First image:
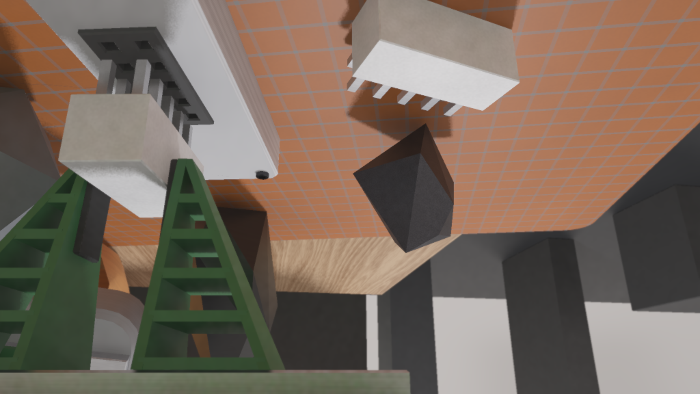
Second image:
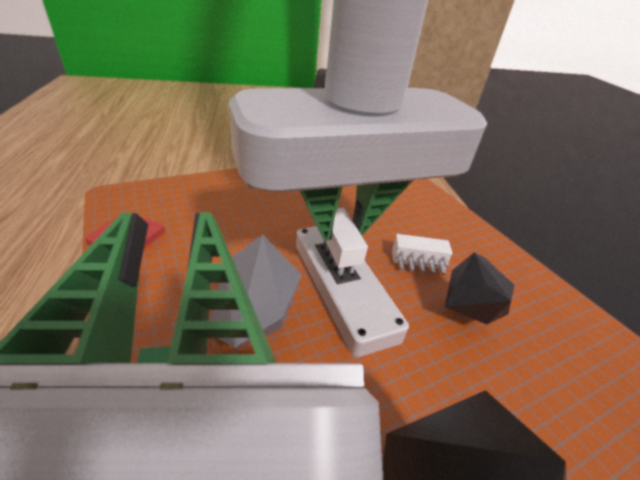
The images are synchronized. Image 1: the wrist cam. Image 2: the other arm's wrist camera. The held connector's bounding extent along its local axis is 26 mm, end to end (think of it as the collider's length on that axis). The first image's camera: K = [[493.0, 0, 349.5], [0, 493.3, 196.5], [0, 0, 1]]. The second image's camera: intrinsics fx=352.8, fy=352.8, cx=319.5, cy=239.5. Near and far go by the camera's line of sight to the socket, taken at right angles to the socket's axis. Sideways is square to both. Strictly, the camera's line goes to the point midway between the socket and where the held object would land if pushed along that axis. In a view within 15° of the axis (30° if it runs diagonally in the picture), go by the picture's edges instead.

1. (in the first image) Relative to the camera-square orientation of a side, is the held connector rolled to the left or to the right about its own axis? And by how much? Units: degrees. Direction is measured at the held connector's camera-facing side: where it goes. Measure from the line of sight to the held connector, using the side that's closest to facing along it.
left, 24°
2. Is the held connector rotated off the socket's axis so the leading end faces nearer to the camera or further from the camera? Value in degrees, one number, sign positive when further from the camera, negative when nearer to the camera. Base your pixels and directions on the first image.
-2
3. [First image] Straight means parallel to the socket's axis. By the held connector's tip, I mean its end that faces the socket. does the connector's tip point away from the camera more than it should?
no
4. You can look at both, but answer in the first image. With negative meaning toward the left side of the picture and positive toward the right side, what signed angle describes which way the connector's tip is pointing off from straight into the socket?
-2°
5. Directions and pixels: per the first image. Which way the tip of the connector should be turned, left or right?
It should be turned to the right.
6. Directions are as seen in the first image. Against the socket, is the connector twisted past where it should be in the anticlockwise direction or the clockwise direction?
clockwise
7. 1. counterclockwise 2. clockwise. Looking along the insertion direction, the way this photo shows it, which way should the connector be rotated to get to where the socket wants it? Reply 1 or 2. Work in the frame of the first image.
1
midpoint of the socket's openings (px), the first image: (155, 86)
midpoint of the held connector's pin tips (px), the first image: (152, 98)
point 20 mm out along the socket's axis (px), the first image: (143, 154)
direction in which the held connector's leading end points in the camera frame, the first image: [-0.01, -0.95, 0.32]
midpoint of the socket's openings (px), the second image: (336, 260)
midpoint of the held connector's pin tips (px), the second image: (337, 256)
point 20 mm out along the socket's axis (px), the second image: (340, 238)
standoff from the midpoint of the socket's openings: 3.8 mm
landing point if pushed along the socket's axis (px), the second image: (336, 260)
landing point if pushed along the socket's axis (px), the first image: (155, 86)
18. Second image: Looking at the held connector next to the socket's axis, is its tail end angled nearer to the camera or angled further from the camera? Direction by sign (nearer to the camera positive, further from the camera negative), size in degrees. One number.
2
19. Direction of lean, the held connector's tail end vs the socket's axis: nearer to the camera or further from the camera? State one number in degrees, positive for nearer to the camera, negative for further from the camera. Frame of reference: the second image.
2
